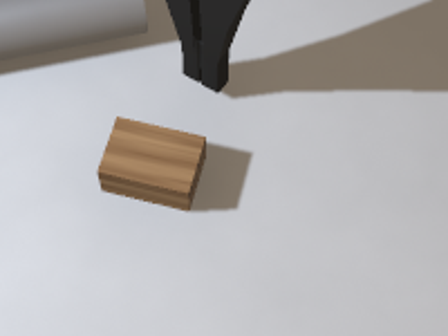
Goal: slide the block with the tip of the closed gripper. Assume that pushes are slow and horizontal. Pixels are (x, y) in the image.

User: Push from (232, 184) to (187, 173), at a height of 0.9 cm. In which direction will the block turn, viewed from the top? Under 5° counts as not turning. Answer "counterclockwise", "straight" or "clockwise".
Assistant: straight
